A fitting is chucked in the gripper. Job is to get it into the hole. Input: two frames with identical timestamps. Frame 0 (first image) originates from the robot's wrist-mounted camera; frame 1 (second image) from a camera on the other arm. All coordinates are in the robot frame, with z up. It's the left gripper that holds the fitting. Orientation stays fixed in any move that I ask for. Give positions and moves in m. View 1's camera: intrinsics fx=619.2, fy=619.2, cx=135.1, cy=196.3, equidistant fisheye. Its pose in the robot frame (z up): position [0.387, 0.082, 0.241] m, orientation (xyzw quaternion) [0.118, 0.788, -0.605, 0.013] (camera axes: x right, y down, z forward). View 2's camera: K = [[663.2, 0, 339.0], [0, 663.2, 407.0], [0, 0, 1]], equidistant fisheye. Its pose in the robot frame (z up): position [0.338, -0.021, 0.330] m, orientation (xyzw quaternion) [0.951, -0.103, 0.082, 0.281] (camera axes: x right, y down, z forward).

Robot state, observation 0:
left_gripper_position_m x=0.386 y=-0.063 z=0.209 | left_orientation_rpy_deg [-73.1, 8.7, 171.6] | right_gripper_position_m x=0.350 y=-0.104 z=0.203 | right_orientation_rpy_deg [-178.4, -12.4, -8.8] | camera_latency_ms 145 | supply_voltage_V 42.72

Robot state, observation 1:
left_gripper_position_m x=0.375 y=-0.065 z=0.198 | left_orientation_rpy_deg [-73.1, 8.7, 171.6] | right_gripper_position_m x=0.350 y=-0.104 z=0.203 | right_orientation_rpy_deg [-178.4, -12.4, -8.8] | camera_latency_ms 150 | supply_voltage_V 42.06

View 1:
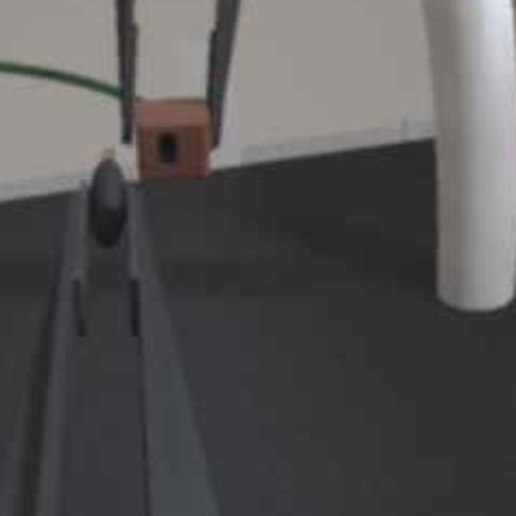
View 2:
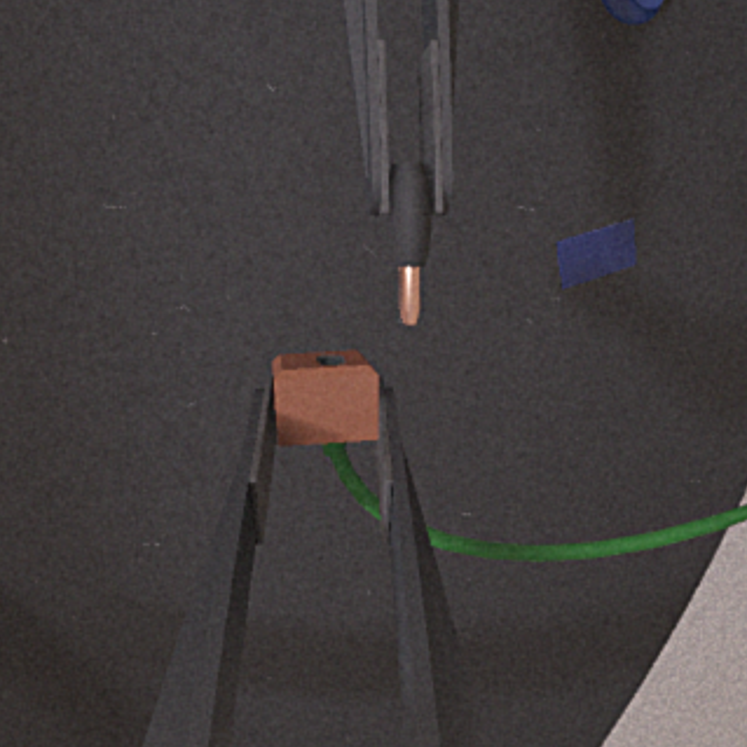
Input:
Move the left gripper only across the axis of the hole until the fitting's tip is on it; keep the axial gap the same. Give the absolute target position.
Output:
x=0.358 y=-0.063 z=0.193
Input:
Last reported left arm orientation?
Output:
[-73.1, 8.7, 171.6]
